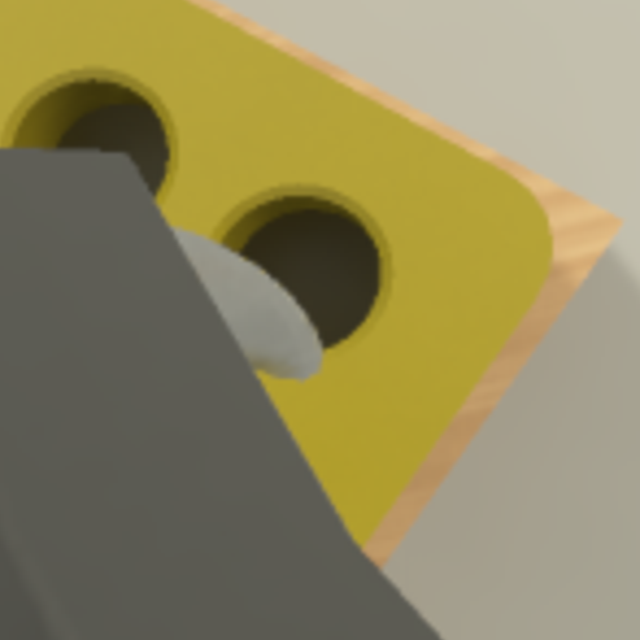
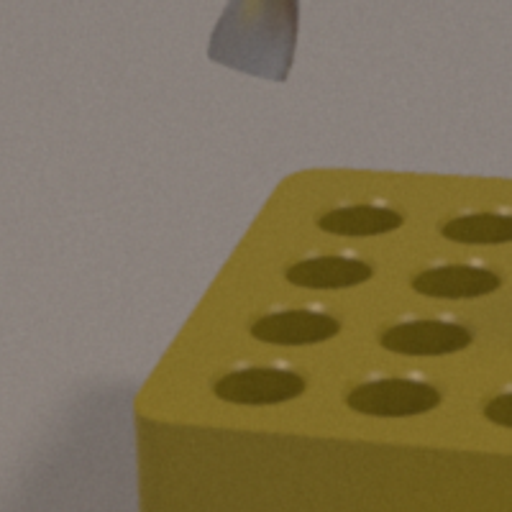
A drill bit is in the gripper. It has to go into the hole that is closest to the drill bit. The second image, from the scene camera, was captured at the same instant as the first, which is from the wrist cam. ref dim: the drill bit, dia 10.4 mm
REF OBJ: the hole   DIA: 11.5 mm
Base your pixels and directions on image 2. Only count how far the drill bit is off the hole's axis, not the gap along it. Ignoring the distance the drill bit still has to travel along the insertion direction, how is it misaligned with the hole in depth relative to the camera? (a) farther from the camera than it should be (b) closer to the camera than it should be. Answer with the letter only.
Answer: a
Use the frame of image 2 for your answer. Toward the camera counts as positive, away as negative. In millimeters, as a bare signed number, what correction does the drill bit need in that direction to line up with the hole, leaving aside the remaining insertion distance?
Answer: 3.3
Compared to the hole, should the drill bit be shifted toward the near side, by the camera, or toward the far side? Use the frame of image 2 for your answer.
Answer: Toward the near side, 3.3 mm.
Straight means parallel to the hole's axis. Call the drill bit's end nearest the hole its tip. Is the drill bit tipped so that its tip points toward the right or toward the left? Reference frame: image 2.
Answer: Its tip points toward the left.
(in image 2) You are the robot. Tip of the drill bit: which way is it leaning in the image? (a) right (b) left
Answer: b
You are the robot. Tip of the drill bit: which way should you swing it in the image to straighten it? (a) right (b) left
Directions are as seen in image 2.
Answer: a
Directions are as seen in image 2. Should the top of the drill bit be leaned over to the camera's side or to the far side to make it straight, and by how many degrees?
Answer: To the camera's side, 6 degrees.
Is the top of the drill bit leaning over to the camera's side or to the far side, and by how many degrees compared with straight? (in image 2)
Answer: To the far side, 6 degrees.
